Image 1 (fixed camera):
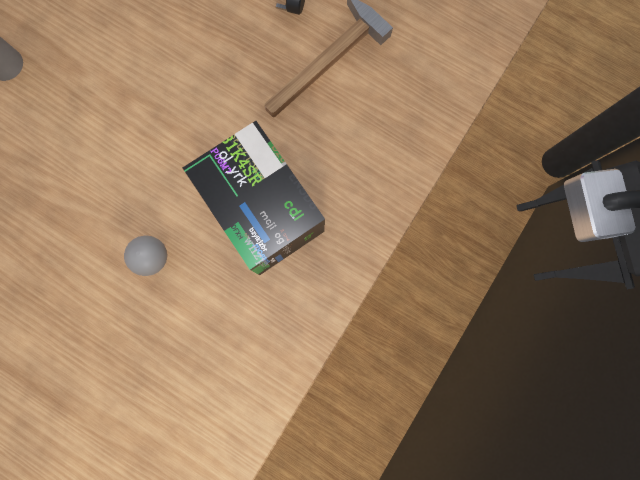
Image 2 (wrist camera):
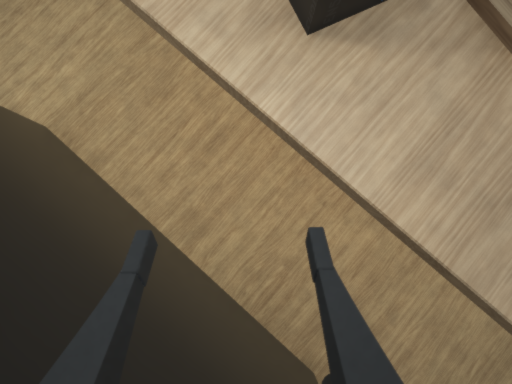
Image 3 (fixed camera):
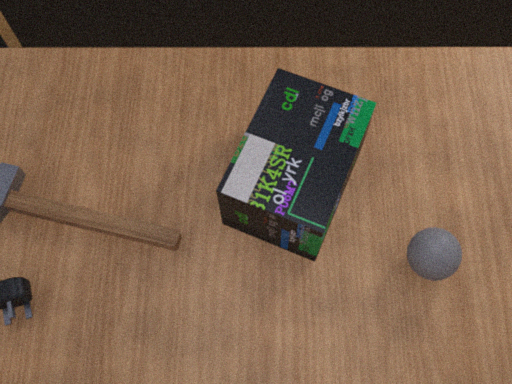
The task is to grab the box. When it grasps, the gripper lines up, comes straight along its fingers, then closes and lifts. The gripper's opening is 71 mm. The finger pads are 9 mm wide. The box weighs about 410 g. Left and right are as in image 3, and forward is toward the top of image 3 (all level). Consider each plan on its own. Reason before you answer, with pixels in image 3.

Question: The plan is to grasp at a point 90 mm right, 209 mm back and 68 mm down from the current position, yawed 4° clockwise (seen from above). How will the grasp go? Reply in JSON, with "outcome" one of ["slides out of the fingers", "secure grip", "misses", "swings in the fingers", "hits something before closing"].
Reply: Open fingertips: (255, 93) and (305, 59)
Their height above the table: 80 mm
Way in: clear.
The fingers overlap it by 6 mm from their tips.
They meet a corner or a slope.
That's too steep for friction to hold.
Answer: {"outcome": "slides out of the fingers"}

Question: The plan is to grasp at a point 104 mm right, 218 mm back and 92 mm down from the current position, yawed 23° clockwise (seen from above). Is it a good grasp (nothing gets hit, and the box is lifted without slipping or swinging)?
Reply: Open fingertips: (263, 104) and (323, 85)
Their height above the table: 56 mm
Way in: clear.
The fingers overlap it by 22 mm from their tips.
They meet a corner or a slope.
That's too steep for friction to hold.
Answer: No.
